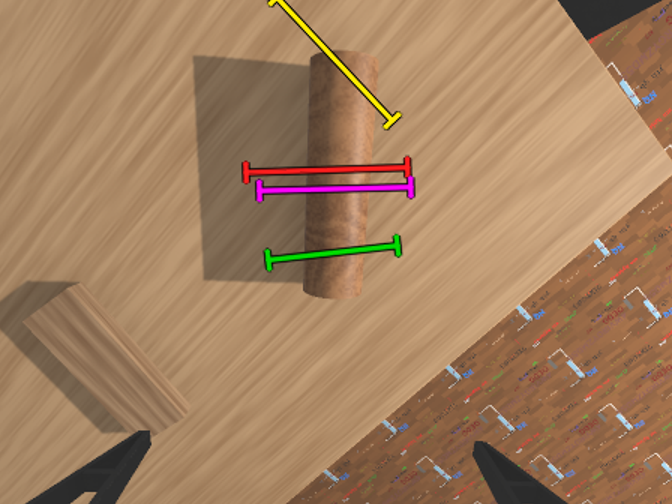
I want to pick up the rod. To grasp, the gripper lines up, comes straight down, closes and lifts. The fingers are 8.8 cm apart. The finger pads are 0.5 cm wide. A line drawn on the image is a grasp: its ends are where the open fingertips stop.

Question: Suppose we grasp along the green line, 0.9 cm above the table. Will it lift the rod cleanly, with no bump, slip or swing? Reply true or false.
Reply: true
